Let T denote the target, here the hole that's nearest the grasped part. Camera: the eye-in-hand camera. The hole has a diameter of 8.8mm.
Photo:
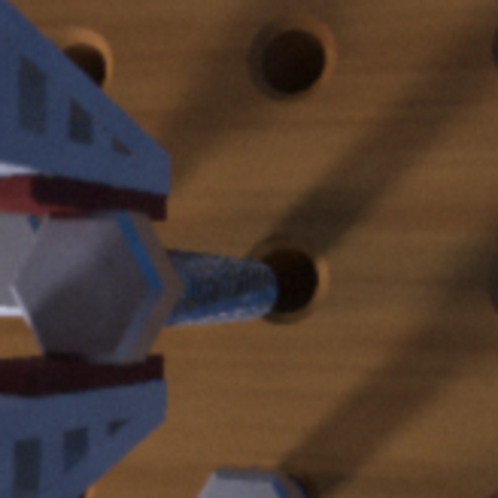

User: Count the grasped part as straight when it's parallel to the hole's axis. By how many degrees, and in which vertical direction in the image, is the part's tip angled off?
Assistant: 4° up
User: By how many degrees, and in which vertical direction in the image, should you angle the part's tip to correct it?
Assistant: 4° down
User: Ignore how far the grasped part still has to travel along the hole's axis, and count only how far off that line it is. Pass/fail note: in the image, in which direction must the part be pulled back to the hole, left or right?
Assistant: Right
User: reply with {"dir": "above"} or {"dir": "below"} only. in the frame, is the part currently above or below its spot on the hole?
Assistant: {"dir": "below"}
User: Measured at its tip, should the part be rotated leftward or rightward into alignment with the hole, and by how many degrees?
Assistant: Leftward, 4°
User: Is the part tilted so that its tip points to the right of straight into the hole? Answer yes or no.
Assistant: yes
